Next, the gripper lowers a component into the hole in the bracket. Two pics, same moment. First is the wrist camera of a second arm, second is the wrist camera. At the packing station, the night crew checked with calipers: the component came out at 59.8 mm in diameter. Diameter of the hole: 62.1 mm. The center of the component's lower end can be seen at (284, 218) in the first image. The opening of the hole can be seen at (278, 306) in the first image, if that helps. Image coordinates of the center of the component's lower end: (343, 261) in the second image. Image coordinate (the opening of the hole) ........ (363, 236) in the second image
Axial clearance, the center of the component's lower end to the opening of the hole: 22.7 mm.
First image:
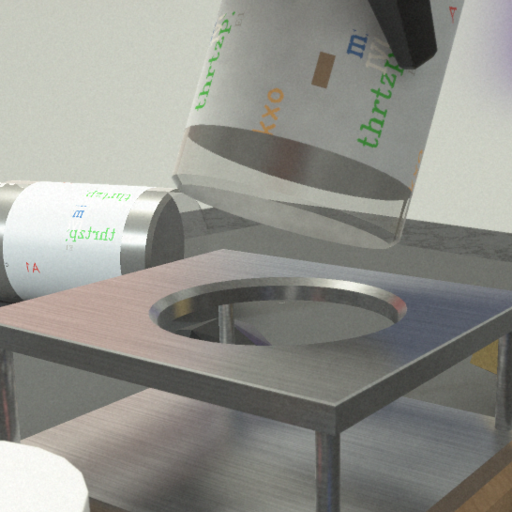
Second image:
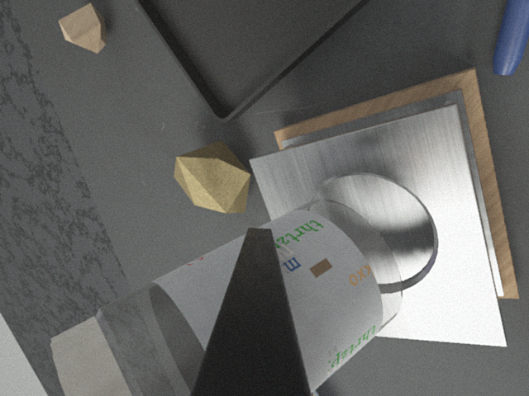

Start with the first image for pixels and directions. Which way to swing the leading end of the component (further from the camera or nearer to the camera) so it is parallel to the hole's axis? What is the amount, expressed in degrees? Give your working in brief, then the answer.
If it were straight, the component would be seen about 80° from end-on
It's seen about 96° from end-on
Its rear end leans 96 - 80 = 16° further from the camera, so its leading end points nearer to the camera
Answer: Further, 16°
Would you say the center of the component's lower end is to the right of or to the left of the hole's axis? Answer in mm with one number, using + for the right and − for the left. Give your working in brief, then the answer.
Leading end at (284, 218), hole at (278, 306)
Gap along the axis ≈ 22.7 mm
Pushed straight in, it lands at (285, 304)
Its miss has a component of 6.6 px to the right
Scale that way ≈ 3.87 px/mm
Offset = 6.6 / 3.87 = 1.7 mm
Answer: +1.7
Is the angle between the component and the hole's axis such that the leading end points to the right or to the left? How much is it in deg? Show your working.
Leading end at (284, 218)
50 mm back along its center line: (335, 32)
If it were straight, that would be at (280, 14)
The difference has a component of 56.2 px to the right
At about 4.0 px/mm, that's 56.2 / 4.0 = 14.0 mm
Its rear end leans asin(14.0 / 50) = 16° that way, so its leading end points to the left
Answer: Left, 16°
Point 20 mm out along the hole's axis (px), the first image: (277, 230)
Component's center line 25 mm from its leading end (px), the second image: (302, 289)
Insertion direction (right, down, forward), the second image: [0.49, -0.39, 0.78]
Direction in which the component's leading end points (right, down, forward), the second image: [0.78, -0.36, 0.51]
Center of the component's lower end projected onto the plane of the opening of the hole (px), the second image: (358, 236)
